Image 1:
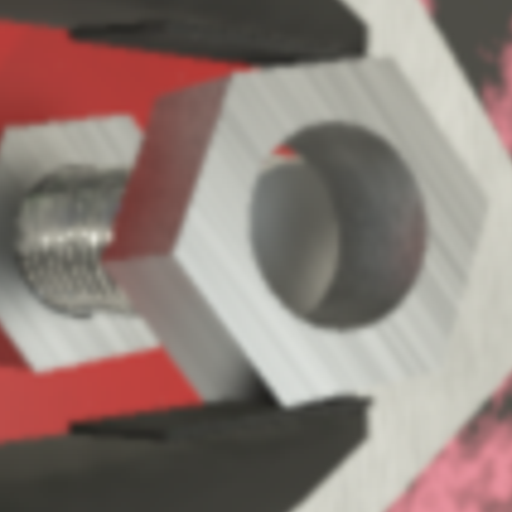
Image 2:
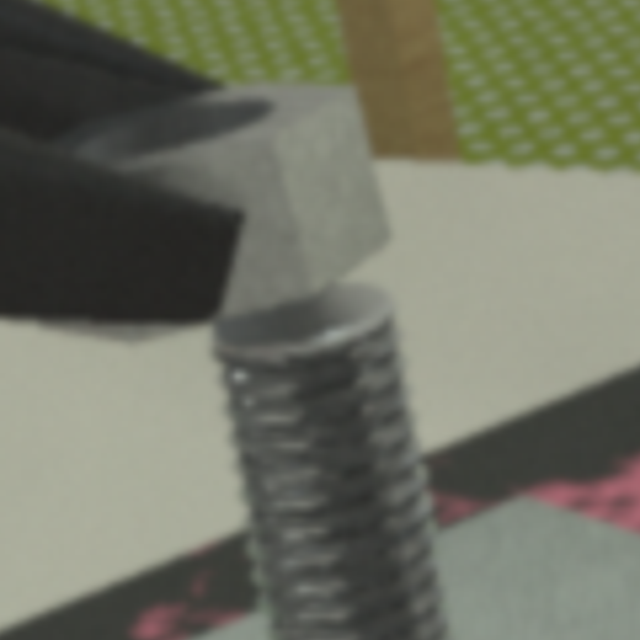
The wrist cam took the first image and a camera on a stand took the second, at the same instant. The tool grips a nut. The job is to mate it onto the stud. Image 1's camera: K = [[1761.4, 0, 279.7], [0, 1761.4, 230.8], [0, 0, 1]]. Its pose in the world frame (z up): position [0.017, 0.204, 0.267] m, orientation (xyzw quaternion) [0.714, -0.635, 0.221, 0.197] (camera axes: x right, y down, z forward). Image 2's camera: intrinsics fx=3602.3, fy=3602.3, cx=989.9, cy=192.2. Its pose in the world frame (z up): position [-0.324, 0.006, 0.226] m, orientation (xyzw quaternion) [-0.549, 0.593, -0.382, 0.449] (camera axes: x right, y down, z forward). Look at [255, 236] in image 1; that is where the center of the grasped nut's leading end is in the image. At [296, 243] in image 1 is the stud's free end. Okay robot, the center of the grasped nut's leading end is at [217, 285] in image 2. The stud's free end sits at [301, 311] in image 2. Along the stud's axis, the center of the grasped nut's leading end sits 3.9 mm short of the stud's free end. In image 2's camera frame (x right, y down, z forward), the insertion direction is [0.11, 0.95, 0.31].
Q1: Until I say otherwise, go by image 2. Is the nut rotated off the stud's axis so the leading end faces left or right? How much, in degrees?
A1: right, 4 degrees
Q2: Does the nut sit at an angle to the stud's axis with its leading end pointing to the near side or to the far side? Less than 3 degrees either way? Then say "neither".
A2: near side
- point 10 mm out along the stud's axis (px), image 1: [351, 243]
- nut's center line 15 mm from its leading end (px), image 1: [330, 227]
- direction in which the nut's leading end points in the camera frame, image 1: [-0.50, 0.06, 0.86]
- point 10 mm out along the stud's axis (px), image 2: [284, 220]
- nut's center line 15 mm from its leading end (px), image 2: [181, 147]
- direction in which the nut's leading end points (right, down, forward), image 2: [0.19, 0.95, 0.25]
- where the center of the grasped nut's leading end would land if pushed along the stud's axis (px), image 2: [224, 320]
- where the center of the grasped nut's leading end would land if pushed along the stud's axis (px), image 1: [235, 236]
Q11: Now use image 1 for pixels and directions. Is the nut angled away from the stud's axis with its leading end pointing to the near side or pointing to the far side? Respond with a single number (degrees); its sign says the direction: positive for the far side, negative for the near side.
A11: 4
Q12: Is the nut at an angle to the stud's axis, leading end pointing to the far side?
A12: yes
